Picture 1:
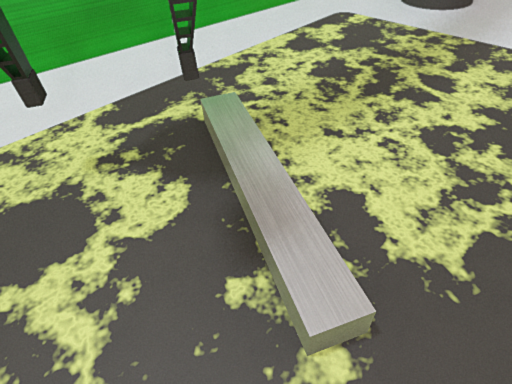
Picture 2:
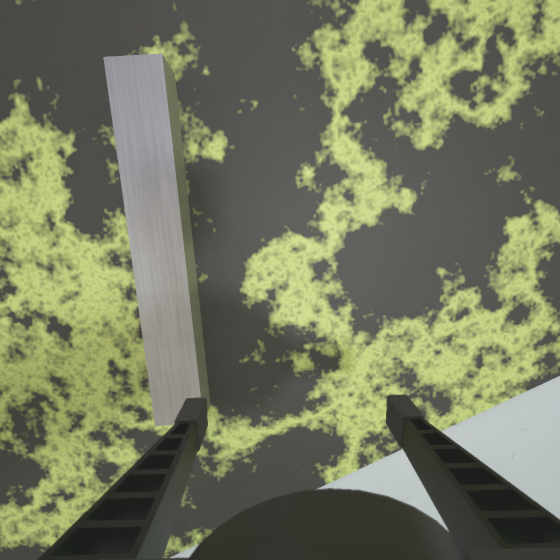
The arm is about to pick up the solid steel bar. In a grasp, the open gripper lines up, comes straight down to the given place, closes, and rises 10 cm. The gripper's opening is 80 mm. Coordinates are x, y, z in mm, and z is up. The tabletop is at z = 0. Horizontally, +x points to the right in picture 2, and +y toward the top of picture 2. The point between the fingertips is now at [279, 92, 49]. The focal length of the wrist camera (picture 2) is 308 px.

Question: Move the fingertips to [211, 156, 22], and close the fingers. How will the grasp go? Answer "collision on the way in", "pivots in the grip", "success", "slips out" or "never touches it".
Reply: never touches it

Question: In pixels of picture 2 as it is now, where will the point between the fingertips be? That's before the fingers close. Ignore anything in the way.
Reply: [156, 262]

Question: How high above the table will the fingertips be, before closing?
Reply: 22 mm

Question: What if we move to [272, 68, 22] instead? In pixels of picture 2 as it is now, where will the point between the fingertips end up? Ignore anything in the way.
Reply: [278, 422]

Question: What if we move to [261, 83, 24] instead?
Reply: [258, 398]

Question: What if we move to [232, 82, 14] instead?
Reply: [207, 392]

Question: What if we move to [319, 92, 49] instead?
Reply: [384, 409]
